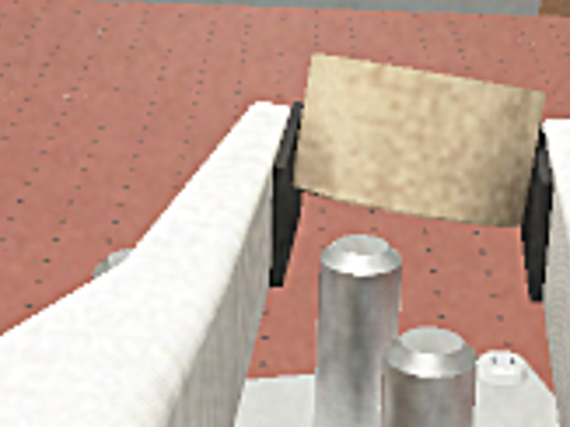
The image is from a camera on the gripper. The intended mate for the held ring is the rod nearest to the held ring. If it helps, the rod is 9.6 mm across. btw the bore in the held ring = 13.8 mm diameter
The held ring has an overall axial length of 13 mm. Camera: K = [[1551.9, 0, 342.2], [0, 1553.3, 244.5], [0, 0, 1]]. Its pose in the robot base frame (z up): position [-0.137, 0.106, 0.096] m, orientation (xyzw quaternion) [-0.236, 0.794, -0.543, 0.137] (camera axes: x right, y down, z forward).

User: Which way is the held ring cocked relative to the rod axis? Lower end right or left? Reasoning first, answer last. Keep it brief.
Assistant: Lower end at x=405, y=205
10 mm back along its center line: x=423, y=101
If it were straight, that would be at x=411, y=104
The difference has a component of 11.7 px right
At about 10.61 px/mm, that's 11.7 / 10.61 = 1.1 mm
Its tail end leans asin(1.1 / 10) = 6° that way, so its lower end points left
Answer: left
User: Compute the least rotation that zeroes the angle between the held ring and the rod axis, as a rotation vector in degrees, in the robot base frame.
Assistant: [-17, -2, 0]
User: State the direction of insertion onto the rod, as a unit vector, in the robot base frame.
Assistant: [0.00, 0.00, -1.00]
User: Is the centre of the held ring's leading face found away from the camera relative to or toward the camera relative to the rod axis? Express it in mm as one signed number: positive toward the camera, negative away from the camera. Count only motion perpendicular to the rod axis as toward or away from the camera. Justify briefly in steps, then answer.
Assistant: Lower end at x=405, y=205, rod at x=431, y=340
Gap along the axis ≈ 14.5 mm
Pushed straight on, it lands at x=397, y=342
Its miss has a component of 4.0 px toward the camera
Scale that way ≈ 4.29 px/mm
Offset = 4.0 / 4.29 = 0.9 mm
Answer: +0.9
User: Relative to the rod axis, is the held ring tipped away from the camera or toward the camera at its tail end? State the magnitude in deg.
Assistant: away, 16°
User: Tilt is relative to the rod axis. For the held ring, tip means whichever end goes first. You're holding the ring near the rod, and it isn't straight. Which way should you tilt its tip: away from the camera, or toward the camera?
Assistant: away
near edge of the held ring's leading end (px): x=407, y=215
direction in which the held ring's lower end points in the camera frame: [-0.17, 0.98, 0.11]
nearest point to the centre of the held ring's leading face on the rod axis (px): x=440, y=204
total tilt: 17°
